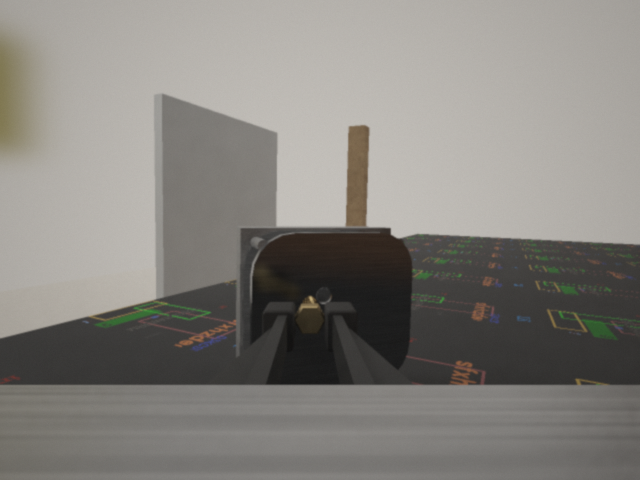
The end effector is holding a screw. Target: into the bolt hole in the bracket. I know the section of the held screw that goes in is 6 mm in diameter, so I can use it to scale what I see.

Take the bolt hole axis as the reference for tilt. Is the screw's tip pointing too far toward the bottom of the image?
Yes

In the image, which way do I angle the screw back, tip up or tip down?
Tip up

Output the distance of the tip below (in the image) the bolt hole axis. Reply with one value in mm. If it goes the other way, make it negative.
0.3

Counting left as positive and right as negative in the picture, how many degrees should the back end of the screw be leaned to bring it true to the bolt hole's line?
-20°

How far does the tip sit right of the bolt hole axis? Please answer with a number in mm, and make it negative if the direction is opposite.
-10.3

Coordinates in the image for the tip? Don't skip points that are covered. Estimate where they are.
[309, 303]

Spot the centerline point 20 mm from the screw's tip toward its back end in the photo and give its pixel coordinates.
[309, 313]

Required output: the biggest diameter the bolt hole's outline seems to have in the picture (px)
15

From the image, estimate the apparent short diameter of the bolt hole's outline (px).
13

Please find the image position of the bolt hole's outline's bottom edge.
[324, 302]

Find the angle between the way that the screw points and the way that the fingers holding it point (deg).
0

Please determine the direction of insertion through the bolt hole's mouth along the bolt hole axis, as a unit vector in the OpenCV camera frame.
[-0.35, -0.08, 0.94]

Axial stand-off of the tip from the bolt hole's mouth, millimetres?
9.6 mm

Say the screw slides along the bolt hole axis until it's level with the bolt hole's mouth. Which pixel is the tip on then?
[302, 298]

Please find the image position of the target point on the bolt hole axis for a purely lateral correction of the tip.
[332, 300]
